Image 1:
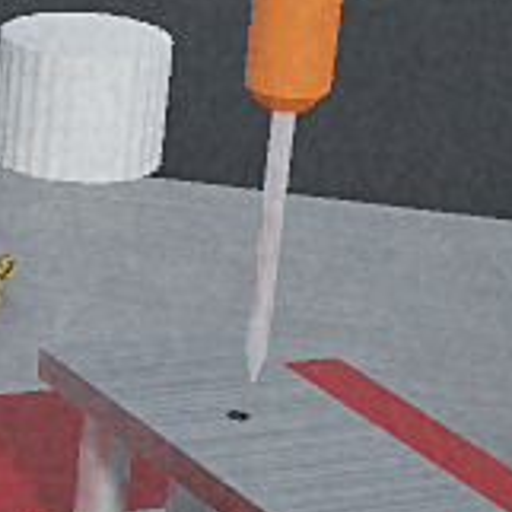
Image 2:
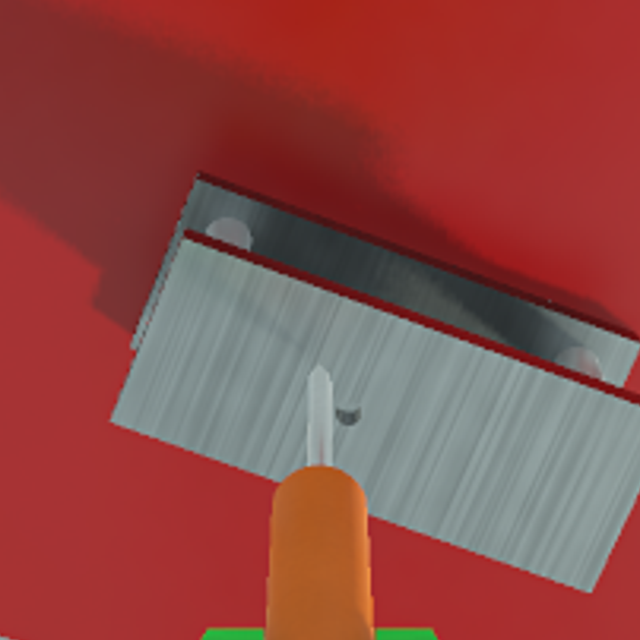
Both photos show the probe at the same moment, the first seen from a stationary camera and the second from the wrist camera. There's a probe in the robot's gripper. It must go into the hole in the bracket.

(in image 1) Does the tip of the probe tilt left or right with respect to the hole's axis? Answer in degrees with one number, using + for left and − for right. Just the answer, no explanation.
0

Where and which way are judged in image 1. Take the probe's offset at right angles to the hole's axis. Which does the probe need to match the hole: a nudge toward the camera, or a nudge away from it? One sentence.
It needs a nudge toward the camera.
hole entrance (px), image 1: (238, 415)
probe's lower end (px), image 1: (252, 382)
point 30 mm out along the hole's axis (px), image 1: (274, 101)
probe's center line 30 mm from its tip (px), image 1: (288, 72)
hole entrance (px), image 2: (348, 413)
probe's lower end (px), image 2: (319, 365)
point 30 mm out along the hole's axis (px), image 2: (353, 568)
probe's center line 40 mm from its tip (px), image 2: (319, 579)
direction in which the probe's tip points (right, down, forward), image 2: [0.00, -0.25, 0.97]
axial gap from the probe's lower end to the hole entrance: 1.1 mm
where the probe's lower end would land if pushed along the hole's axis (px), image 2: (319, 361)
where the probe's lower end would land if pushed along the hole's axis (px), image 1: (251, 393)
